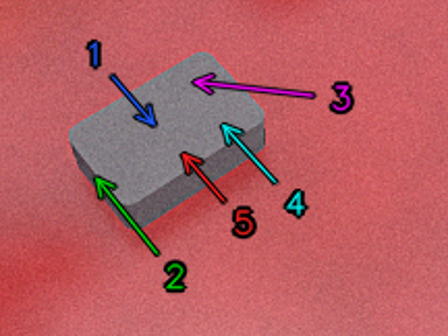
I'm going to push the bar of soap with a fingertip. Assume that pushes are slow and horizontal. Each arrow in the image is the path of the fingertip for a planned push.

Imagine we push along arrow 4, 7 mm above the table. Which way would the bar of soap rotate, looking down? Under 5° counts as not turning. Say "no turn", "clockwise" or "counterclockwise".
counterclockwise
